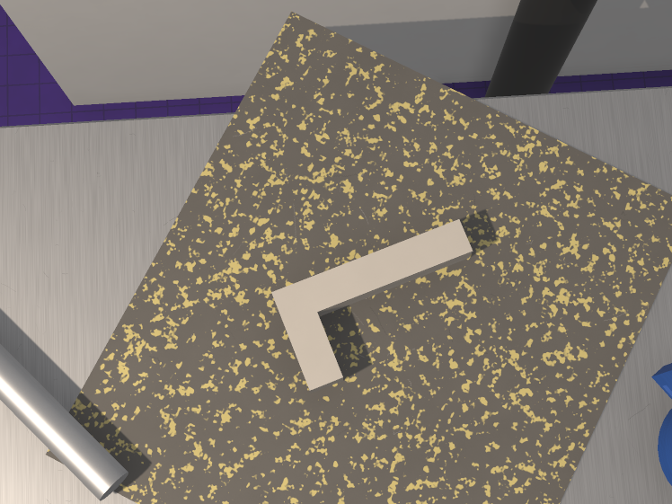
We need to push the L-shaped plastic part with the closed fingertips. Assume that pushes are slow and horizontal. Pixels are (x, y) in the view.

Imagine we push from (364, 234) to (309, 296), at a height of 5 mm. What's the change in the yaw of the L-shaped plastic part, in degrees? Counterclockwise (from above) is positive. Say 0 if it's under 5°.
10
